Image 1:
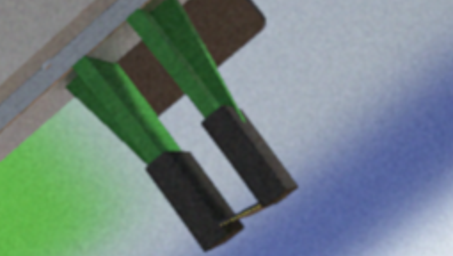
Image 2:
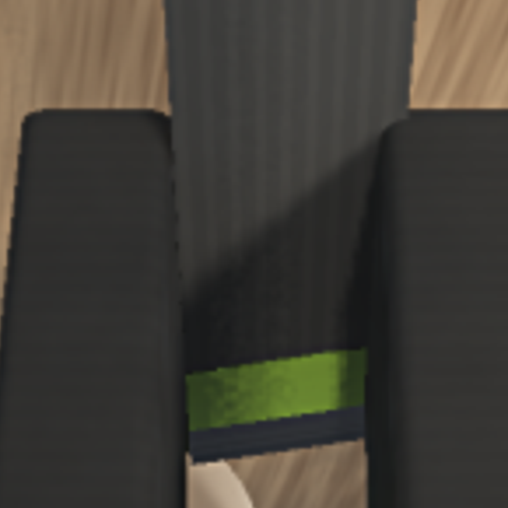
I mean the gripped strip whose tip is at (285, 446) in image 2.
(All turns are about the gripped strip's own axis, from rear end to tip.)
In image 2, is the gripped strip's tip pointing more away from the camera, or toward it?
Away
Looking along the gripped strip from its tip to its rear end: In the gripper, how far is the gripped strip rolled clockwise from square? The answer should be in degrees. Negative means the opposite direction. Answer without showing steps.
+10
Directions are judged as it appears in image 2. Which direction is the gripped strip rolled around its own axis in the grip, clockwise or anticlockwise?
Anticlockwise
